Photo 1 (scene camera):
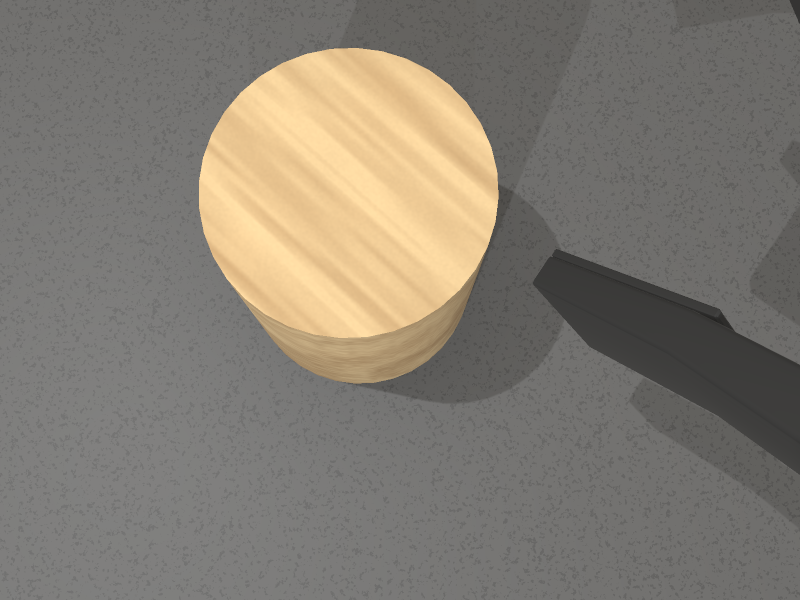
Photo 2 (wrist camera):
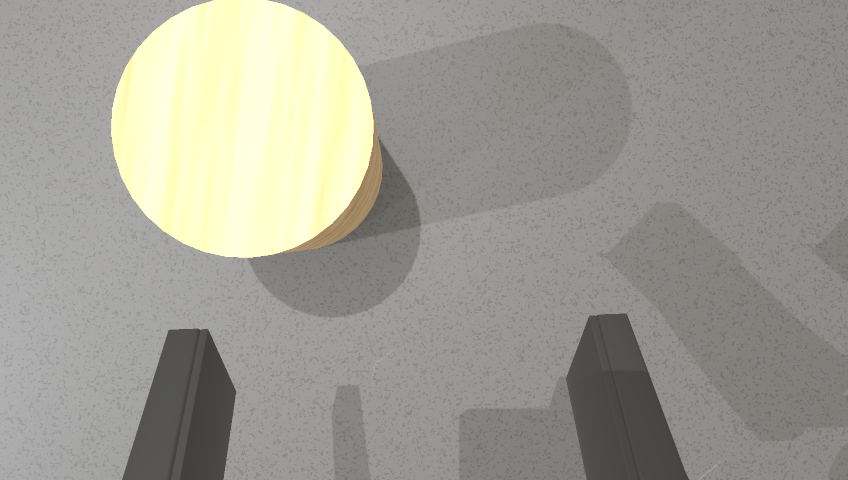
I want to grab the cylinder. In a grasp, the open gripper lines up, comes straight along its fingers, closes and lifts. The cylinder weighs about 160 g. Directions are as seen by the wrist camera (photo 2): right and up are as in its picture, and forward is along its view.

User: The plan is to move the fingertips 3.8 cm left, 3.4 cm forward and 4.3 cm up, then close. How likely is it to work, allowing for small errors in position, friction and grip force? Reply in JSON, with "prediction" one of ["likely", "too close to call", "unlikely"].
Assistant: {"prediction": "likely"}

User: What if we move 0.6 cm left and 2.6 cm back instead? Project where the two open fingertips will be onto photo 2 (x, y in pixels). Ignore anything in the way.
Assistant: (129, 393) and (573, 375)

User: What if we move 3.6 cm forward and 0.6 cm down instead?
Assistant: (268, 358) and (542, 348)

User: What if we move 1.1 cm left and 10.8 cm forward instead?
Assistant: (284, 305) and (475, 299)

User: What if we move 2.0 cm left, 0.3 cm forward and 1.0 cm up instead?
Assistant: (127, 305) and (473, 293)

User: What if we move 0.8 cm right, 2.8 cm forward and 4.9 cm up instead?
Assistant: (292, 130) and (580, 123)

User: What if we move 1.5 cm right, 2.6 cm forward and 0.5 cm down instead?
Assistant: (321, 364) and (612, 353)

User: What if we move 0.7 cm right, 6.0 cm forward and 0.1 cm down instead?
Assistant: (313, 327) and (552, 318)
